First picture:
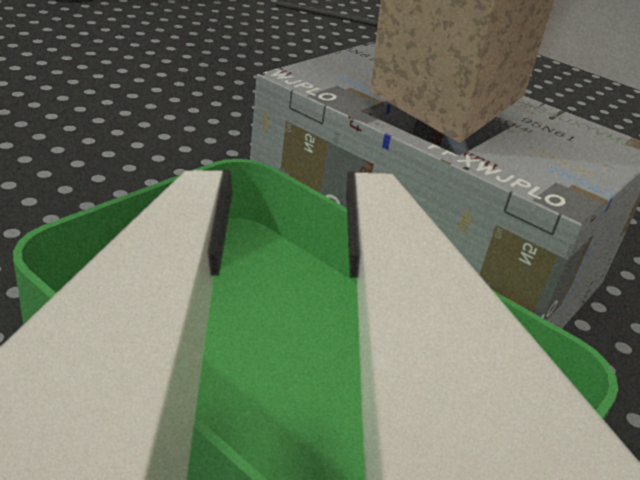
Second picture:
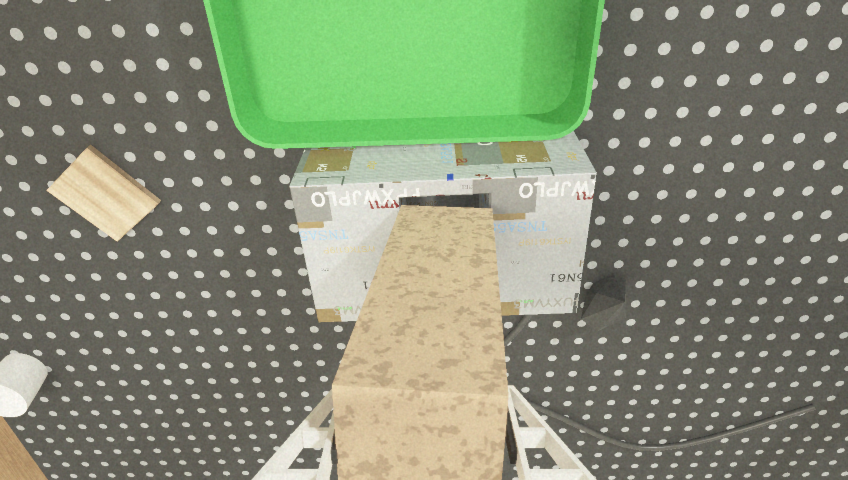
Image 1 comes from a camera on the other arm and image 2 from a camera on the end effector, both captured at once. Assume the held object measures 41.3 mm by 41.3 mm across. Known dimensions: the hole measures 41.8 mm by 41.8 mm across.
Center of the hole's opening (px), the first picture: [439, 117]
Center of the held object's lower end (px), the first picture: [447, 93]
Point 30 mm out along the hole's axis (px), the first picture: [458, 40]
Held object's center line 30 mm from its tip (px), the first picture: [463, 20]
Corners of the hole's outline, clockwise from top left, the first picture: [363, 111], [423, 87], [512, 124], [458, 154]
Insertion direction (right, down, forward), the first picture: [-0.13, 0.82, 0.56]
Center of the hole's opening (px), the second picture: [444, 234]
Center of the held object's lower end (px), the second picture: [445, 248]
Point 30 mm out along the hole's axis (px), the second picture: [447, 272]
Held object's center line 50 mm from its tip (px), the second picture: [438, 299]
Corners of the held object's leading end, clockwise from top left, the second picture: [401, 205], [492, 208], [487, 289], [401, 285]
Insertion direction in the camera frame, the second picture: [0.00, -0.57, 0.82]
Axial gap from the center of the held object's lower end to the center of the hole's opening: 9.4 mm
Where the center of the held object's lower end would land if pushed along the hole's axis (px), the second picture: [444, 237]
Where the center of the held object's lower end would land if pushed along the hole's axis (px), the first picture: [441, 116]

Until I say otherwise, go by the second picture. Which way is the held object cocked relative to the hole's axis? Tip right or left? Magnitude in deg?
Right, 4 degrees

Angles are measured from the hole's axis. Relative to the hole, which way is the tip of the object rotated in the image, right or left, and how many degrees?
Right, 4 degrees

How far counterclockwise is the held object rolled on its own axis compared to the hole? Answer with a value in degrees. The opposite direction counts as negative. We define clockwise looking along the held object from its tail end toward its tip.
-3

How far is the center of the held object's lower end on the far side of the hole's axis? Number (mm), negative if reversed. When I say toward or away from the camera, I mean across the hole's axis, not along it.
1.7

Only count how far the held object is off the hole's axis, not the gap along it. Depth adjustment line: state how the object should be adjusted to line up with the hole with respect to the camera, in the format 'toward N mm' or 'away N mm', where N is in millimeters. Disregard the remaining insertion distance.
toward 1.7 mm

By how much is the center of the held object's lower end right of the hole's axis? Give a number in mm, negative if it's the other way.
-0.1

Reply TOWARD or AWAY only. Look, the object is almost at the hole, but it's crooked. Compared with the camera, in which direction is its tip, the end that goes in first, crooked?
AWAY

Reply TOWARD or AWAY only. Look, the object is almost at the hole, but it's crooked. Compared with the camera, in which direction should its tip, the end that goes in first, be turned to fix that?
TOWARD
